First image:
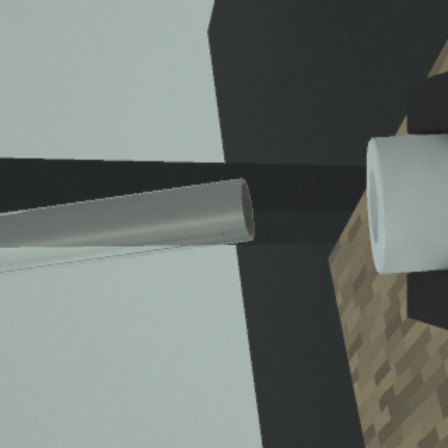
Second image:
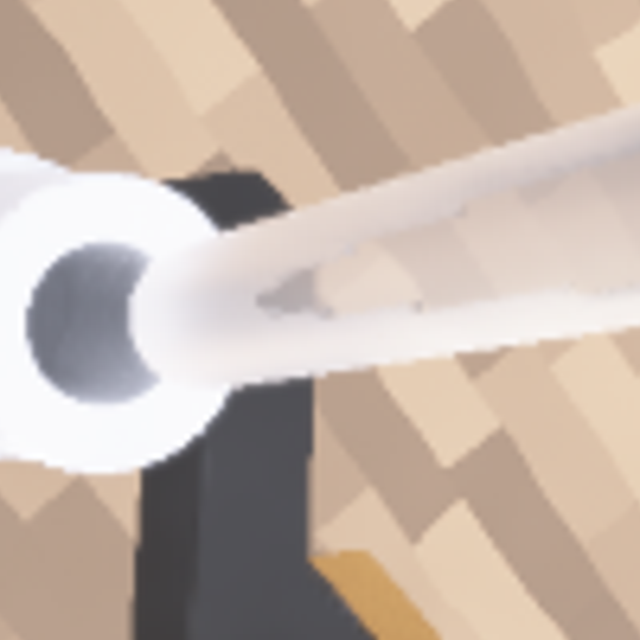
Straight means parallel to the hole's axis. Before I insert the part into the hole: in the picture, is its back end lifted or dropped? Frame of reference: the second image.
Lifted
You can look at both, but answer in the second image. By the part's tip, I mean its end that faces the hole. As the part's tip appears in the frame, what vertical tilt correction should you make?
Tip tilted up
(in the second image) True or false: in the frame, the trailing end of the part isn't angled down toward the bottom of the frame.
True
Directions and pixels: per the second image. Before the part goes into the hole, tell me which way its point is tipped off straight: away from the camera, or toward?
Away
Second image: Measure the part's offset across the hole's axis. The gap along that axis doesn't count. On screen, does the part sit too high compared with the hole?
Yes
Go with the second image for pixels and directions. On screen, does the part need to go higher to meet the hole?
No
